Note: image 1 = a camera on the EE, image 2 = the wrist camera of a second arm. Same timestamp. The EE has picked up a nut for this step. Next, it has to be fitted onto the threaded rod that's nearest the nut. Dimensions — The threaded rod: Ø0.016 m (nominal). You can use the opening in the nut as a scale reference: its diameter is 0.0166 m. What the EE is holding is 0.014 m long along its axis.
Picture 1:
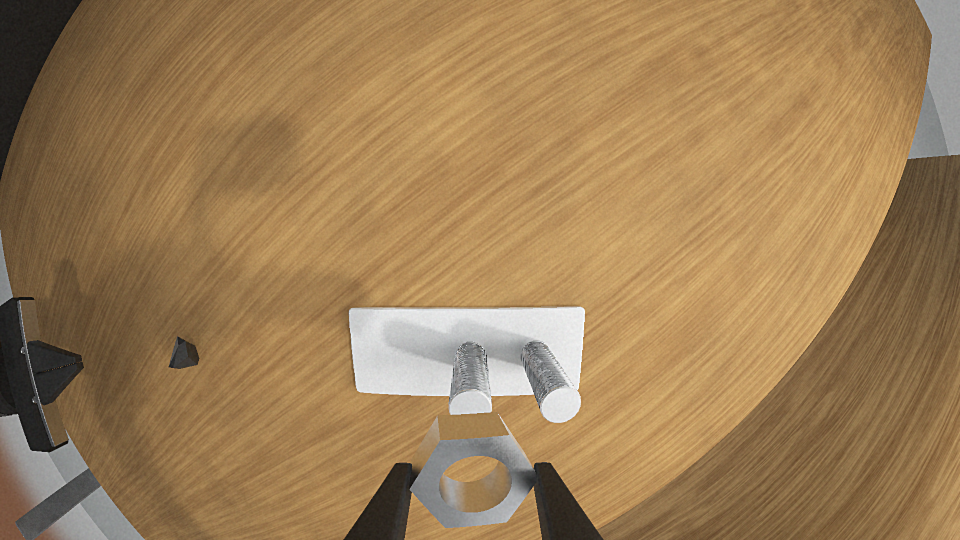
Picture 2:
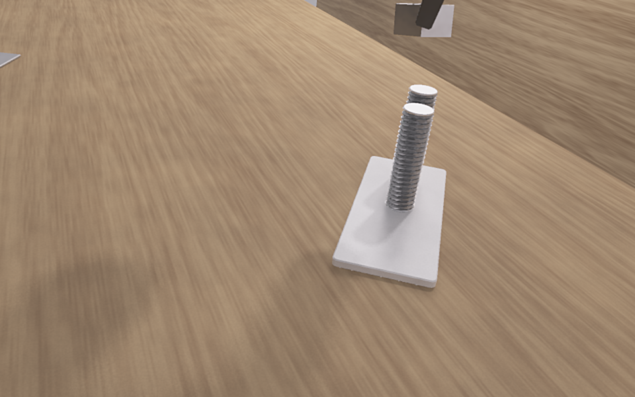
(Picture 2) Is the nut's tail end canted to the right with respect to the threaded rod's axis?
No

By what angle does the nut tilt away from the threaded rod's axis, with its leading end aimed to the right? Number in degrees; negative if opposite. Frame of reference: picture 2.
6

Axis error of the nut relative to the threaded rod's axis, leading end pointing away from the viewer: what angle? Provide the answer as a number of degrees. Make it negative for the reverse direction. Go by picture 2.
-8
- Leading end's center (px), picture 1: [468, 456]
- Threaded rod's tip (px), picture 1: [470, 409]
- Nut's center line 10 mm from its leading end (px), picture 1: [473, 477]
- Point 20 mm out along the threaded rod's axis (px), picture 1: [469, 440]
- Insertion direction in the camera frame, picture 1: [0.00, -0.11, 0.99]
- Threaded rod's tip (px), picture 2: [418, 108]
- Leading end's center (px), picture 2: [422, 35]
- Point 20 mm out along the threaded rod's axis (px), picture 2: [426, 68]
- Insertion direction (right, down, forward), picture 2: [-0.10, 0.87, 0.48]
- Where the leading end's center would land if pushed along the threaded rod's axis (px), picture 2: [408, 106]
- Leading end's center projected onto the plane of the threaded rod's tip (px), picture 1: [469, 397]
